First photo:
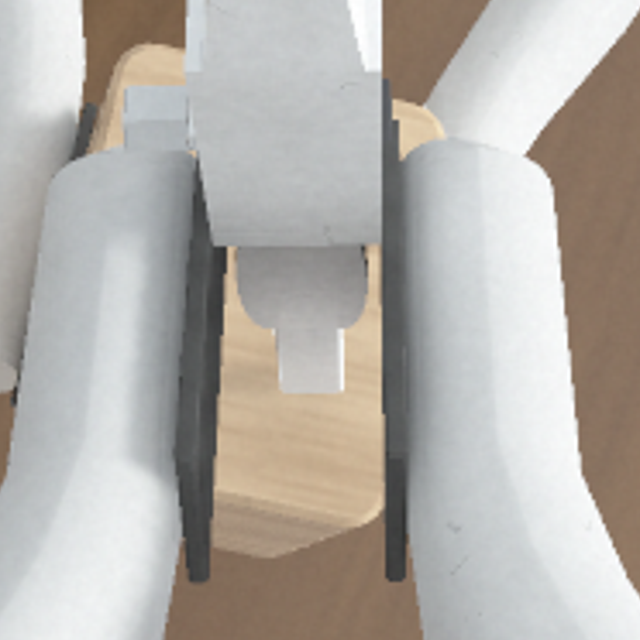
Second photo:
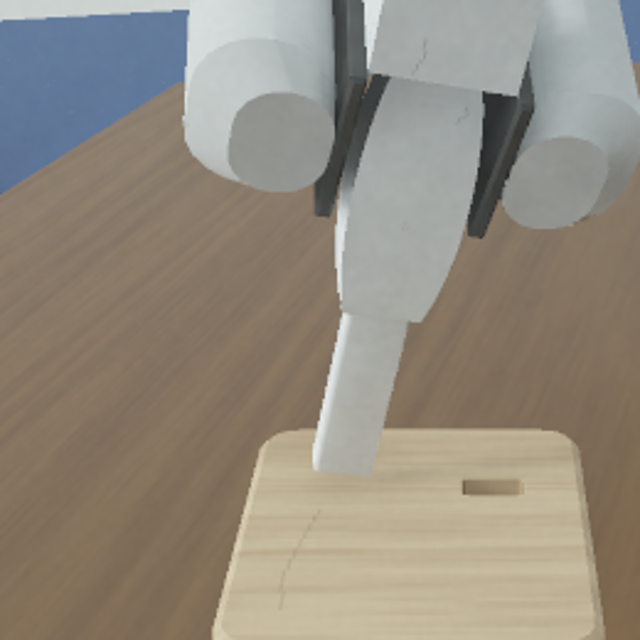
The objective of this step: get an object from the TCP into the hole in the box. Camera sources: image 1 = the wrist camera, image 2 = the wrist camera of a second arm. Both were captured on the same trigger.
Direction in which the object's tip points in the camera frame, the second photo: [-0.23, 0.77, 0.59]
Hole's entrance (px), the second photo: (493, 486)
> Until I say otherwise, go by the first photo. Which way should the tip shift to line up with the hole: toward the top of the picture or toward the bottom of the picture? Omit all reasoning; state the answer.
Up
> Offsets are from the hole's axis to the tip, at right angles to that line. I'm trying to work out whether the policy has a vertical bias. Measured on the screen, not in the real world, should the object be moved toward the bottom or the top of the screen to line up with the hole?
Top
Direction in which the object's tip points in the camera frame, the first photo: [0.00, 0.57, 0.82]
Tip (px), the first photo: (312, 377)
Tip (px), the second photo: (341, 464)
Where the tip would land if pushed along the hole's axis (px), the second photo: (342, 480)
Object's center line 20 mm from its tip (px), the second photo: (406, 186)
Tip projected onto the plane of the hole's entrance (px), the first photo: (308, 380)
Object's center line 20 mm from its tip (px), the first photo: (302, 246)
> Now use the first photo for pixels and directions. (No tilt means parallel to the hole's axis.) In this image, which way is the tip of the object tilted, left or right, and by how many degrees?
Right, 12 degrees
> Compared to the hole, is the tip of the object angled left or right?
Right.
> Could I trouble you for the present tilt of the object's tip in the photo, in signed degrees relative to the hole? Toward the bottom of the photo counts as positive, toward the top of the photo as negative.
+11°
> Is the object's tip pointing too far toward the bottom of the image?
Yes
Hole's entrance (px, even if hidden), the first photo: (152, 332)
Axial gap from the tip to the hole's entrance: 1 mm
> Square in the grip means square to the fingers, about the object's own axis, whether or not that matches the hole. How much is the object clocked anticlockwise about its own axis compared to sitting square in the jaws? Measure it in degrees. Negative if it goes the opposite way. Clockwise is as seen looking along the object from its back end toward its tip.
0
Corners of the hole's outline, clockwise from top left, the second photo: (462, 478), (523, 478), (524, 494), (462, 494)
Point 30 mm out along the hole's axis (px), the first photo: (224, 229)
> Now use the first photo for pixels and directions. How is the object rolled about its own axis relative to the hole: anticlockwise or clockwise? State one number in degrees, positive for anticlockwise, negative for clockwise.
10
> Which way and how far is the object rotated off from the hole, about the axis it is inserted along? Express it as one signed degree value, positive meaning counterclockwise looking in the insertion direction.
+10°
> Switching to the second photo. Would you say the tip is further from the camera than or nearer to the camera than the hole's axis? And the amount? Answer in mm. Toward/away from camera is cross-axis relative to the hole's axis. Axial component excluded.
1 mm further
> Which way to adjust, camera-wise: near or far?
Near.
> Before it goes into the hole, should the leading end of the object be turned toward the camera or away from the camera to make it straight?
toward
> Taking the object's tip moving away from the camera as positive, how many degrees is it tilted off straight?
9°
